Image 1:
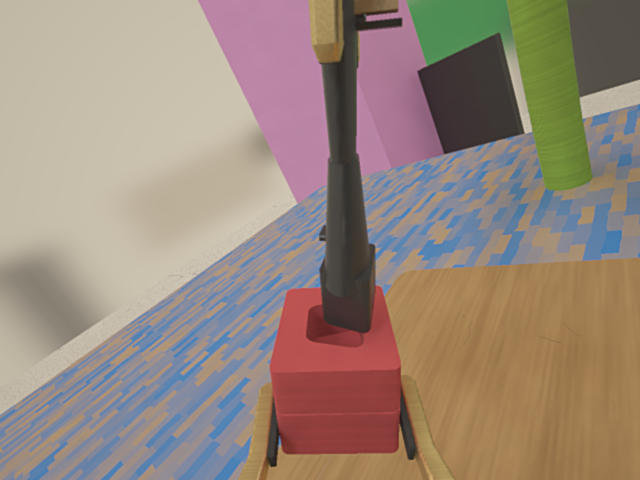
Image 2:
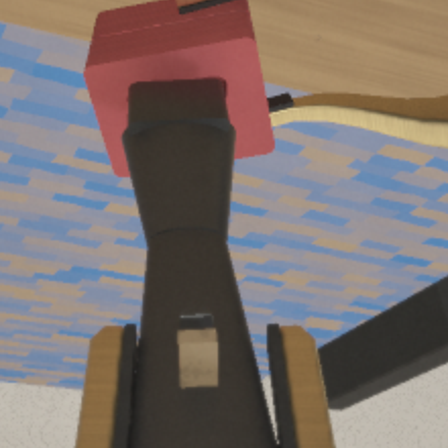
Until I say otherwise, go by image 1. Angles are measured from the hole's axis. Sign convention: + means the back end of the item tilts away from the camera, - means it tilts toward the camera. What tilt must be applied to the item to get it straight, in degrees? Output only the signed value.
+3
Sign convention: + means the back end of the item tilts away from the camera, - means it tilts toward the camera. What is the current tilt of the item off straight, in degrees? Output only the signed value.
-3
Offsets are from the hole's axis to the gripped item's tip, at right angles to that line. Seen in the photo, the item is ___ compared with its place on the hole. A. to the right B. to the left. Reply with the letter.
A
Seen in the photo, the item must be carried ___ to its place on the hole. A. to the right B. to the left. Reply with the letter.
B
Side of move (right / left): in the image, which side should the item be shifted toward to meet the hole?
Left
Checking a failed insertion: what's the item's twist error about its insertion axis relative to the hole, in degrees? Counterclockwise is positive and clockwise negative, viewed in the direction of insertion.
-10°
